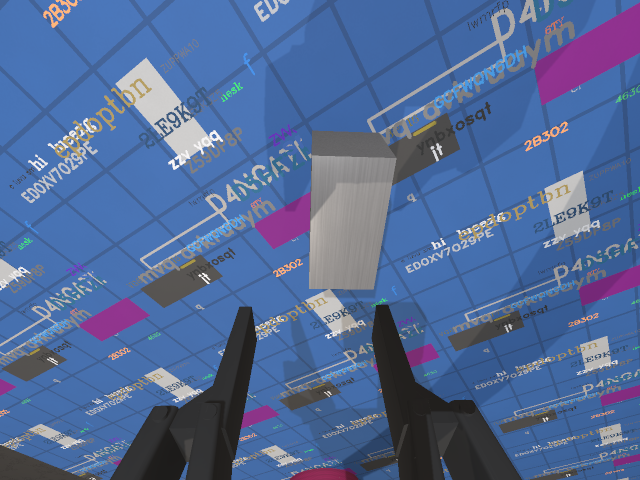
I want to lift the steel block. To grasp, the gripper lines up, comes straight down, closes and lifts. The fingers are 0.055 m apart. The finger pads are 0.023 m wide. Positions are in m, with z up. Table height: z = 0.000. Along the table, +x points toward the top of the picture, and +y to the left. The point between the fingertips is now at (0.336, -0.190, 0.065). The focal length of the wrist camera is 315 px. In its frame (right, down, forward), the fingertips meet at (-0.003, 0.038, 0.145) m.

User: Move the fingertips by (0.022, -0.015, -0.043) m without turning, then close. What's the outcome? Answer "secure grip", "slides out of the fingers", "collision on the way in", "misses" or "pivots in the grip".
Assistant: secure grip

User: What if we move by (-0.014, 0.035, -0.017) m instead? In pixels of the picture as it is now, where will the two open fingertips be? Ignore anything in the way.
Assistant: (195, 318) and (299, 317)

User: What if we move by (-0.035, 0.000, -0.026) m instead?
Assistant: (268, 330) and (360, 329)
